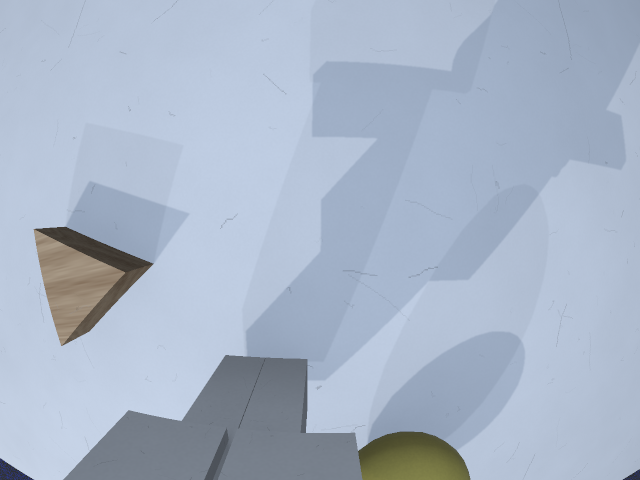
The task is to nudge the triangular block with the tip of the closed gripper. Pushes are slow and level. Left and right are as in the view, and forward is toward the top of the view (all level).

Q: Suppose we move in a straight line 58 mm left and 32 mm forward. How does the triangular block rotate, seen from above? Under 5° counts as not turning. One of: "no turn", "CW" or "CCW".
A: CCW
